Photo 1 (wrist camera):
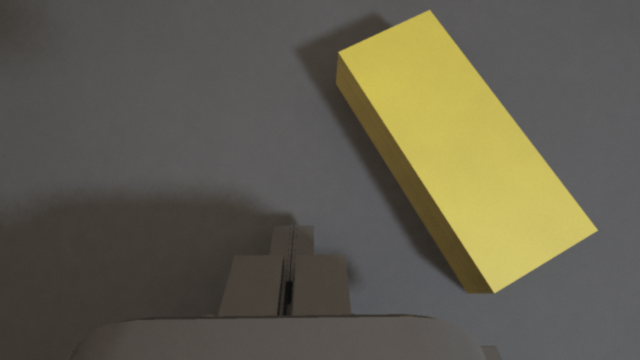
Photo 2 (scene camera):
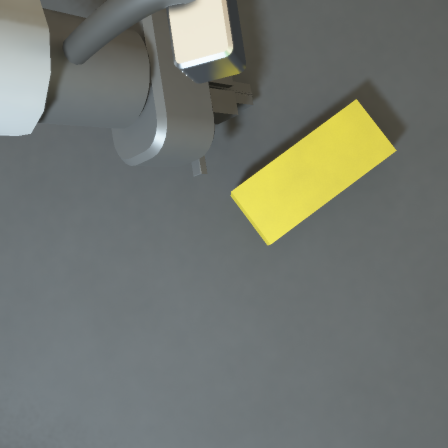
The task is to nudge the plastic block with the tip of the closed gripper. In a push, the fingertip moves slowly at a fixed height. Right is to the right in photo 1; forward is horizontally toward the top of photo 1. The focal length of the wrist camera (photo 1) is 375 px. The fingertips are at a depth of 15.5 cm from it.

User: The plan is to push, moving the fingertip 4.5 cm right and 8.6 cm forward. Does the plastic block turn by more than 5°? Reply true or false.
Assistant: true

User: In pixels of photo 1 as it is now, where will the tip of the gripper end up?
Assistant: (392, 57)

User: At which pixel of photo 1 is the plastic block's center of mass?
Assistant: (448, 146)
